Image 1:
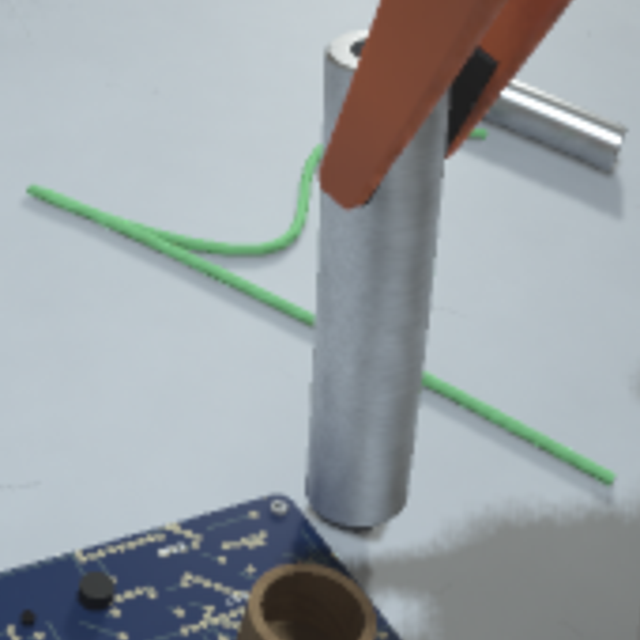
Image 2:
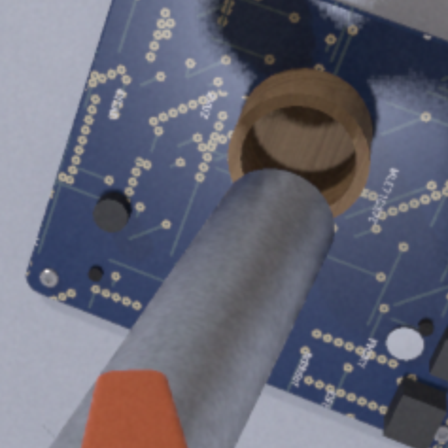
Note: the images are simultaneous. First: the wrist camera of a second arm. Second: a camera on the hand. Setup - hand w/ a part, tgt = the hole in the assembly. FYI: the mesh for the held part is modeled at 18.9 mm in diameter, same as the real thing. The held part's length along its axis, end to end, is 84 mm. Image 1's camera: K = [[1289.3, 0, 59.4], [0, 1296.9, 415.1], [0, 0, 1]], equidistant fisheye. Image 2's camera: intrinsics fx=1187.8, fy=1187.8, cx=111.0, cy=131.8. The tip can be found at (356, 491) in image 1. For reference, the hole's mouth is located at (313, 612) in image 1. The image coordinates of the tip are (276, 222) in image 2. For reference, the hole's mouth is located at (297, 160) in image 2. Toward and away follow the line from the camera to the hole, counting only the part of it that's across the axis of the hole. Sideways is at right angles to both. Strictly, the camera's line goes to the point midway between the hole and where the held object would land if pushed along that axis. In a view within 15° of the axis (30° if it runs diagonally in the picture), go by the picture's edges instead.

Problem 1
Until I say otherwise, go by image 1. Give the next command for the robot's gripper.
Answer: Swing the part's tail end 11° right, pivoting on its tip. Move the part 1.6 mm towards the camera. Then guide it straight in.
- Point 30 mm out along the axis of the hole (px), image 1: (352, 505)
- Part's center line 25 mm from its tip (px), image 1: (366, 379)
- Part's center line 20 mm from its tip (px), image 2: (241, 283)
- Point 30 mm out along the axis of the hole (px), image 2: (282, 225)
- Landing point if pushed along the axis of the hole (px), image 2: (293, 153)
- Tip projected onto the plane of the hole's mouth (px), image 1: (314, 606)

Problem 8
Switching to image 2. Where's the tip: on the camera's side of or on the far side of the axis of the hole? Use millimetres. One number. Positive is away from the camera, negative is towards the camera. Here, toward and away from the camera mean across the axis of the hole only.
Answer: -1.2

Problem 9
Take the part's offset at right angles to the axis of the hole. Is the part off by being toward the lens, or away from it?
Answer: Toward the lens, 1.2 mm.
